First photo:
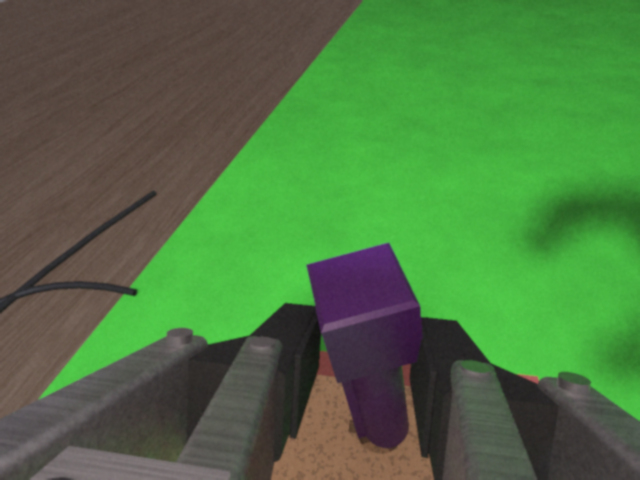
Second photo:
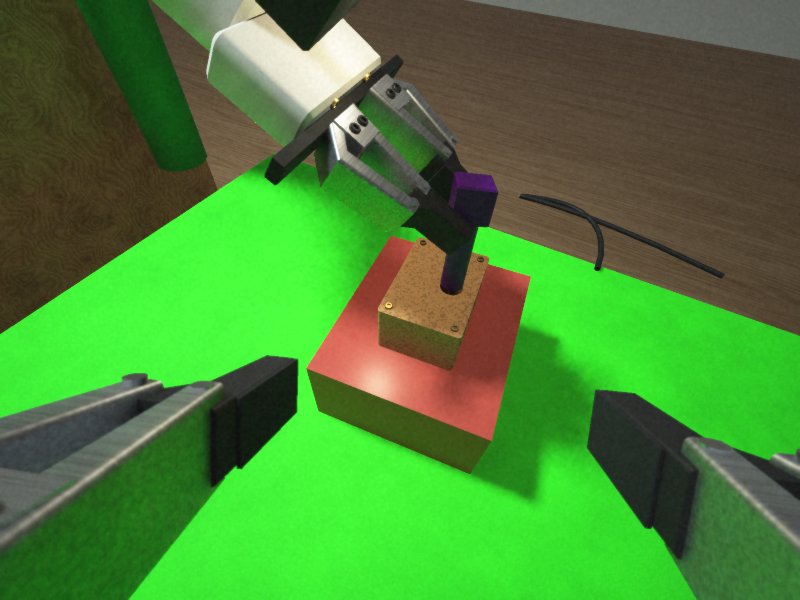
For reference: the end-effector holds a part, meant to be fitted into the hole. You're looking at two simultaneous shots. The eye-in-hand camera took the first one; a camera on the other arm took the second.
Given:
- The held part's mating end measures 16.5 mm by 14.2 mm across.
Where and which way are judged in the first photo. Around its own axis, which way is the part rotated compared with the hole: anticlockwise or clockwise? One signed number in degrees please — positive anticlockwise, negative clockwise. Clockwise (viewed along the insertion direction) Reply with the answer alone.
19
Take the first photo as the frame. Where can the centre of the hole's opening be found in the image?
(379, 429)
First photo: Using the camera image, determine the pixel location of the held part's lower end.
(386, 425)
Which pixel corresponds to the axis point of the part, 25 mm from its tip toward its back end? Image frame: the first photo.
(377, 384)
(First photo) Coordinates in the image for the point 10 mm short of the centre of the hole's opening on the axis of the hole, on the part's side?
(381, 415)
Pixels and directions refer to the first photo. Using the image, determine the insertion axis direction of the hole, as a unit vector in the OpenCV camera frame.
[0.03, 0.75, 0.66]
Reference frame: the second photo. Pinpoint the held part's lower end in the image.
(451, 284)
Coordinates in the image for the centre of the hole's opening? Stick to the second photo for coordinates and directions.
(451, 286)
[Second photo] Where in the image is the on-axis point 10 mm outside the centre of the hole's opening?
(454, 275)
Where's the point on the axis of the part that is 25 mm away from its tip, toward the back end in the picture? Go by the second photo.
(459, 250)
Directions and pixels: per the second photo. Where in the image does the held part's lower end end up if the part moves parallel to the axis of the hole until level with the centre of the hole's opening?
(450, 288)
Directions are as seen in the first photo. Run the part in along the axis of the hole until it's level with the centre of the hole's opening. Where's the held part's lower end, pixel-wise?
(385, 431)
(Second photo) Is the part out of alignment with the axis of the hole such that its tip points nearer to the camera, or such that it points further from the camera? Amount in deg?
Nearer, 10°
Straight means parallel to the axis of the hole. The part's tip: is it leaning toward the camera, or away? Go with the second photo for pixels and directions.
toward
